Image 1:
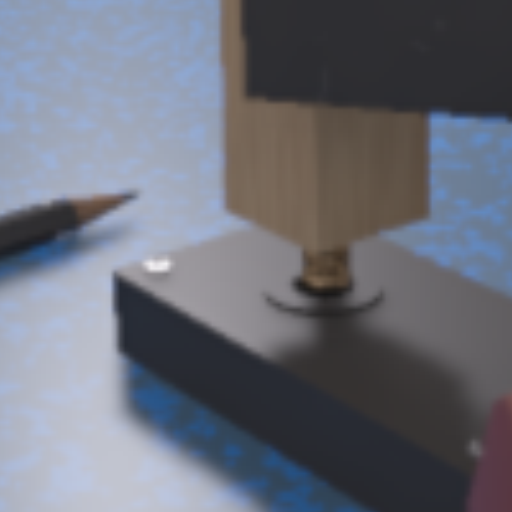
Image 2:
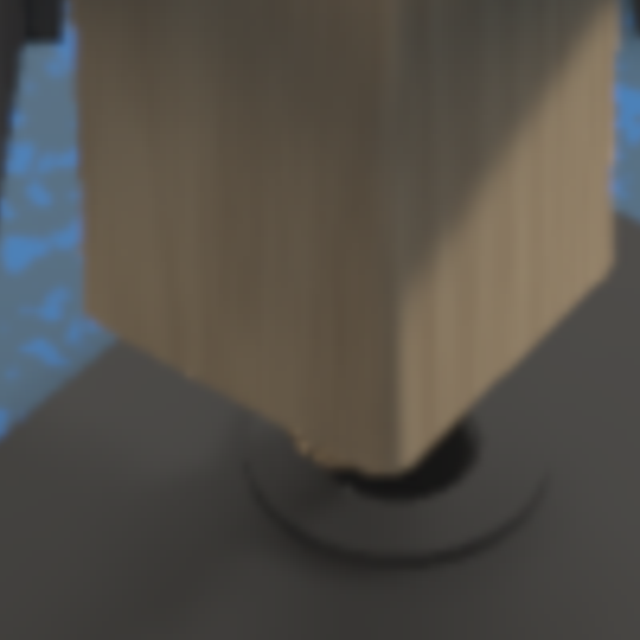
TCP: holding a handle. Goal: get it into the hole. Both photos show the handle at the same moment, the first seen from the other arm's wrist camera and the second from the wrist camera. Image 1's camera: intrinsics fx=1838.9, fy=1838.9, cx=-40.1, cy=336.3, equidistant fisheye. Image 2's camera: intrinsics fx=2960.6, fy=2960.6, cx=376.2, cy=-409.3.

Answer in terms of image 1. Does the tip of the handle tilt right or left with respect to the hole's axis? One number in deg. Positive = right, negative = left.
0
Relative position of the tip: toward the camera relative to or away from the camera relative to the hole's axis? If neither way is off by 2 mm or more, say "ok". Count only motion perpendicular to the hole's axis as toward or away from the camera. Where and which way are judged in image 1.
toward
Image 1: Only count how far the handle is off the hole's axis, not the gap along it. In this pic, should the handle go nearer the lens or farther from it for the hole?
Farther
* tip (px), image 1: (327,278)
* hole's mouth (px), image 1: (323,284)
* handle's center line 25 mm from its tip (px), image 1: (326,126)
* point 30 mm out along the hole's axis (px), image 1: (322,104)
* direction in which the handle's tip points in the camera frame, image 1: [0.08, 0.90, 0.43]
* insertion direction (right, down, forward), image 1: [0.08, 0.90, 0.43]
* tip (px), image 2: (350,425)
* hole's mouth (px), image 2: (398,441)
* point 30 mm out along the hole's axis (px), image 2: (398,51)
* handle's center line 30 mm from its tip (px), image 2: (347,29)
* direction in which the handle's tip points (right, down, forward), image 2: [0.00, 0.89, 0.46]
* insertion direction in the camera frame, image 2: [0.00, 0.89, 0.46]
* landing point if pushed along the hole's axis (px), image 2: (350,456)
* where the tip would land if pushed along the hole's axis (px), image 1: (326,292)
